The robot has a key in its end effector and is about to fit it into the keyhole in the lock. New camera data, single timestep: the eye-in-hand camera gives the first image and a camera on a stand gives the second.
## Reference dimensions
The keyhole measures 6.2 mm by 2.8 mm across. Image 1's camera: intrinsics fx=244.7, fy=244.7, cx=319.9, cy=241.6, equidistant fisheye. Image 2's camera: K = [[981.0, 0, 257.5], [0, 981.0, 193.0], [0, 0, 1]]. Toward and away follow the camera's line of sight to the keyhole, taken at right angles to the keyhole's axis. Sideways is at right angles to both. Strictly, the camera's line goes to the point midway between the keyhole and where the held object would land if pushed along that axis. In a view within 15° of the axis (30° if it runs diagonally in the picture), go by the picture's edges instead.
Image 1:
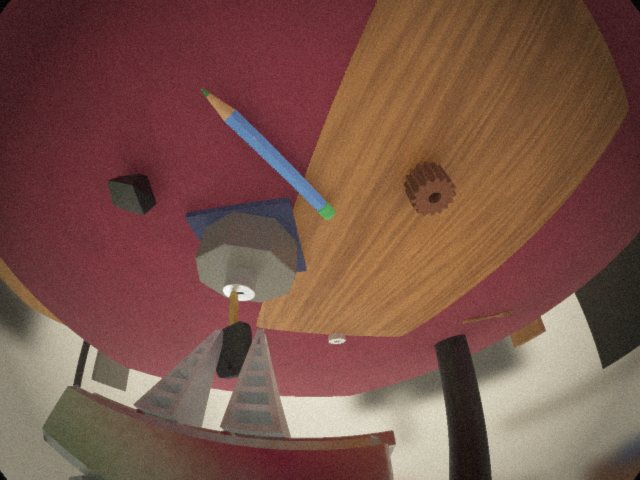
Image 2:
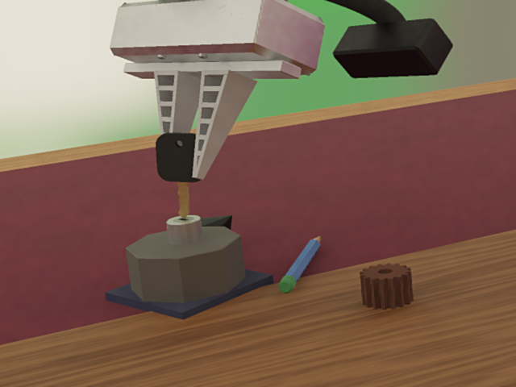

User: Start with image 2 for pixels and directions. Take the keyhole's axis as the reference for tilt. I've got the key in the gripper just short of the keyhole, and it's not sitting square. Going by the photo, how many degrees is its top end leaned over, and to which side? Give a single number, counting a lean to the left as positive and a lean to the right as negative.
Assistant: -4°
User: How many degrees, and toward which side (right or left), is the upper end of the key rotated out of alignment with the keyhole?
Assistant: 4° to the right
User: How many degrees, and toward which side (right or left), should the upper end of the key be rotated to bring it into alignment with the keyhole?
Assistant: 4° to the left
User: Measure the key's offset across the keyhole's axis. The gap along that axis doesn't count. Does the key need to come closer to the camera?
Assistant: Yes.
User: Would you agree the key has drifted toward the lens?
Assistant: No
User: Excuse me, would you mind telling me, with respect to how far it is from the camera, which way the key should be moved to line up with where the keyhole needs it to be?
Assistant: Nearer the camera
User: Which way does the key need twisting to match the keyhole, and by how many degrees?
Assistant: Clockwise, 31°
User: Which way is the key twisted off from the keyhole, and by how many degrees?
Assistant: Counterclockwise, 31°
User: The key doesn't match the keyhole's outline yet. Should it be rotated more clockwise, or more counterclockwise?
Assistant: It should be rotated more clockwise.
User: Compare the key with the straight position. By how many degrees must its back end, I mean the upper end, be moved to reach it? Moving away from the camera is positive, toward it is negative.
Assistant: +5°
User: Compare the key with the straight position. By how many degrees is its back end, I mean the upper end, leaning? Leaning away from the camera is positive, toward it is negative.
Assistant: -5°
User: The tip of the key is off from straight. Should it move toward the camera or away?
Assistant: toward
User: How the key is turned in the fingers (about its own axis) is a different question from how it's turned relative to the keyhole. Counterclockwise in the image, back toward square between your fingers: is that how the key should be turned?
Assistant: No
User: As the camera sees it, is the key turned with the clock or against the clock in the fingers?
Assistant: against
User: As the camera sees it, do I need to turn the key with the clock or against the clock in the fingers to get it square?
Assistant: with
